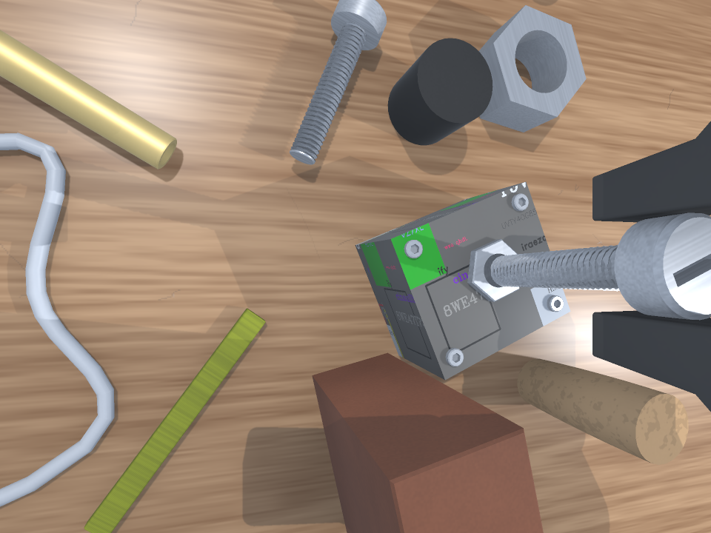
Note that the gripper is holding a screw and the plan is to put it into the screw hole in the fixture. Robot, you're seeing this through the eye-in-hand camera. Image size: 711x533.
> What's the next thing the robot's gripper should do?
Tilt the screw's back end 4 degrees farther from the camera, pivoting on its leading end. Then guide it straight in.
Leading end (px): (503, 270)
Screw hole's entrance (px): (498, 270)
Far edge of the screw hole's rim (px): (513, 270)
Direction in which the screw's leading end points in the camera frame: [-0.22, 0.03, 0.97]
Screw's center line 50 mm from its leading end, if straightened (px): (659, 273)
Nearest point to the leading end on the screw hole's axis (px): (503, 270)
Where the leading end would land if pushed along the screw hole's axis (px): (499, 270)
